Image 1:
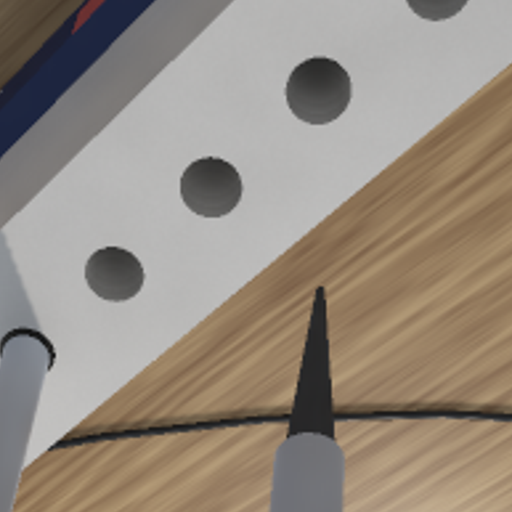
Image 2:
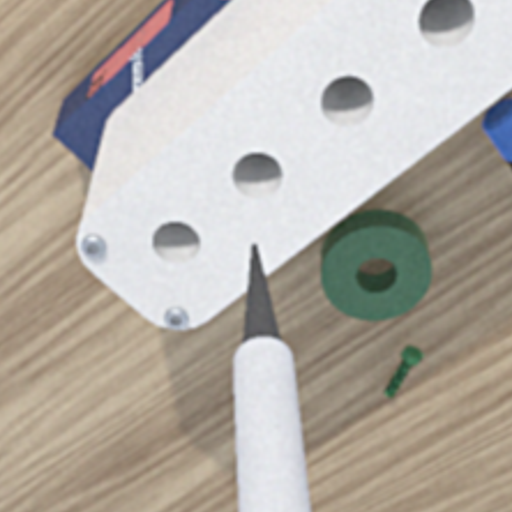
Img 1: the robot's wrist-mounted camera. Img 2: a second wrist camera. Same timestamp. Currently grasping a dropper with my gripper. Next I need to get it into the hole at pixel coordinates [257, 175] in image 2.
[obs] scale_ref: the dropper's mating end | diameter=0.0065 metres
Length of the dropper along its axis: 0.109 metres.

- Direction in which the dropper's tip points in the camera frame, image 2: [-0.03, -0.62, 0.78]
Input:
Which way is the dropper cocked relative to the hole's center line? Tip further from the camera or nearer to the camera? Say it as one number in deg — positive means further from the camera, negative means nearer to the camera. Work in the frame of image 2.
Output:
5.2
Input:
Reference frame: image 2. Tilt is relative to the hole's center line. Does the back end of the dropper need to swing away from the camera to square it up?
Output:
Yes
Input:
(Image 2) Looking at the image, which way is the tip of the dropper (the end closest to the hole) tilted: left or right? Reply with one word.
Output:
left
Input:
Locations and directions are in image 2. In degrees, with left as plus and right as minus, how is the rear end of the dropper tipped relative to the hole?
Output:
-3.1°
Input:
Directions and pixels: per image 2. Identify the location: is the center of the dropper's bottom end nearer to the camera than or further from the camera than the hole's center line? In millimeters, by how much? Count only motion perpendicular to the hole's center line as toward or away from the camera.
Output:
11.1 mm nearer
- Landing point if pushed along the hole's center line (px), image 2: (259, 125)
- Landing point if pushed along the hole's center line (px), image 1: (313, 159)
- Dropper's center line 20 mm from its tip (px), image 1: (314, 376)
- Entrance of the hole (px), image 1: (318, 91)
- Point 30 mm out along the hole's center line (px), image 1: (323, 169)
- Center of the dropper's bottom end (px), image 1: (320, 290)
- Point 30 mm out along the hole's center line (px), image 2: (254, 254)
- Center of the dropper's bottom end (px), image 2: (254, 246)
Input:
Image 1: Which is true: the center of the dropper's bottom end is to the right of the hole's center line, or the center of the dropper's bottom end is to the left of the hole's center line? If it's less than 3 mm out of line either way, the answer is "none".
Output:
none
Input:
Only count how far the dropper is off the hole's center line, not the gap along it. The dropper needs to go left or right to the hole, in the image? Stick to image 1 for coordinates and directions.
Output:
Right
